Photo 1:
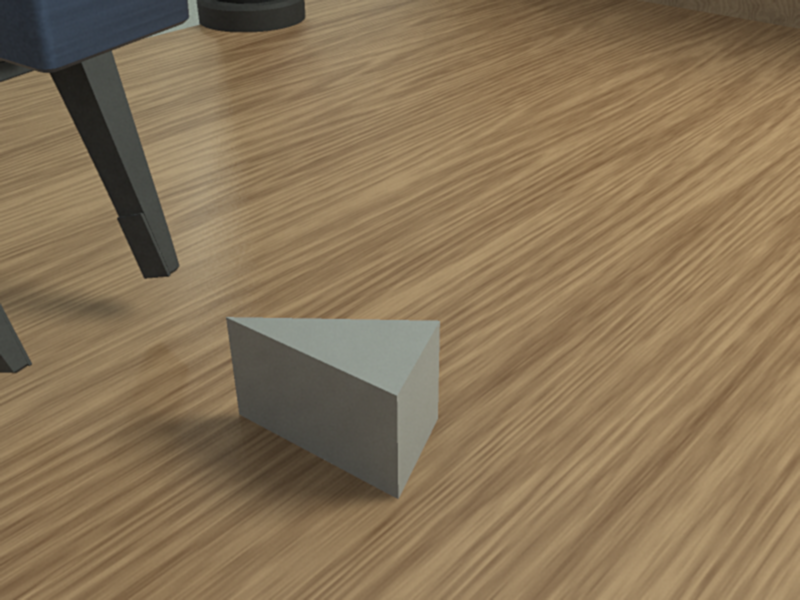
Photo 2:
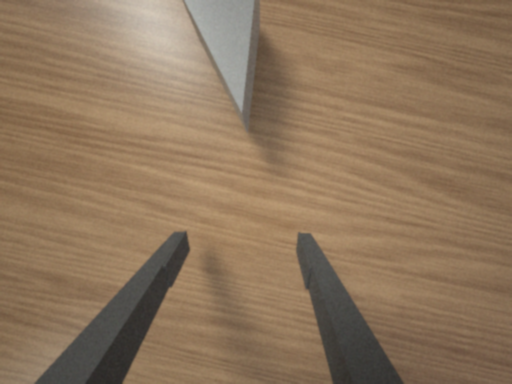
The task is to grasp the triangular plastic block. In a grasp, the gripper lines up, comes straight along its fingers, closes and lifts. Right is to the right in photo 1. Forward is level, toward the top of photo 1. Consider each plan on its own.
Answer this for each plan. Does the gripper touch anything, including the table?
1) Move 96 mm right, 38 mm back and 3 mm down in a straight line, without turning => No.
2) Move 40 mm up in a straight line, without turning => No.
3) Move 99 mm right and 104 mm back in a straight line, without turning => Yes.
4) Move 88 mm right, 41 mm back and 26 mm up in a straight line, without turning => No.
